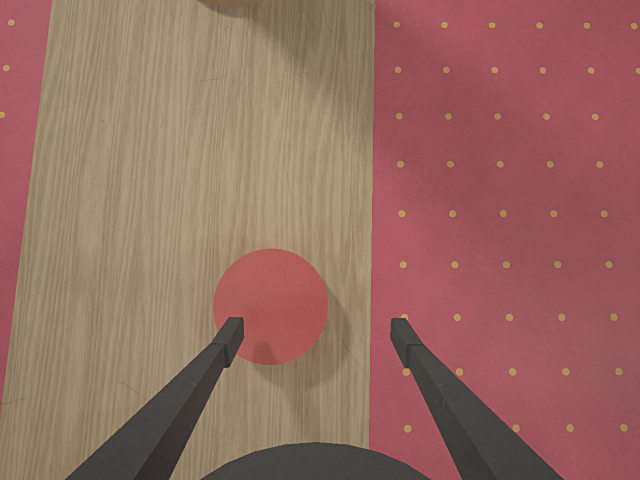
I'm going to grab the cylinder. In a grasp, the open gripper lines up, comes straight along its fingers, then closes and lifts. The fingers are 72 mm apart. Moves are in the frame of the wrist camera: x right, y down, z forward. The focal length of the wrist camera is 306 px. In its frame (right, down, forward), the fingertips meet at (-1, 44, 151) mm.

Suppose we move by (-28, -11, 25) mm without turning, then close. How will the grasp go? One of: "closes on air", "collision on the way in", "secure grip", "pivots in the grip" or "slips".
secure grip

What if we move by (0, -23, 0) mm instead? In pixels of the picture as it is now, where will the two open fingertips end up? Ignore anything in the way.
(244, 281) and (390, 282)

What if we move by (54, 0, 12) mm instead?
(352, 321) and (486, 322)

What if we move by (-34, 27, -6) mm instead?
(169, 389) and (321, 390)

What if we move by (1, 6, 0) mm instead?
(246, 340) and (392, 341)

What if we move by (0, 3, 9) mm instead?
(248, 328) and (386, 329)
